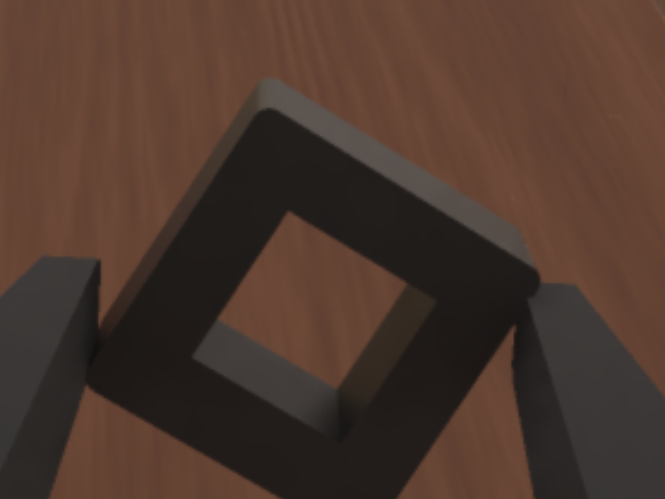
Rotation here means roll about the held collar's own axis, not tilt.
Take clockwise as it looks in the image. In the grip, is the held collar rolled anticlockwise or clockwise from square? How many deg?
29° clockwise
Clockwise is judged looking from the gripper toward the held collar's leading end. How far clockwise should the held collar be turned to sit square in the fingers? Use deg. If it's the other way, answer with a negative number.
-29
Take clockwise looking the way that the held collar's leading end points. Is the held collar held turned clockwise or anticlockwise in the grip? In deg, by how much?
29° clockwise
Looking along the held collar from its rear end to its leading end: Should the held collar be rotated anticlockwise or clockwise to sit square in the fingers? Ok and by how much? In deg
29° anticlockwise
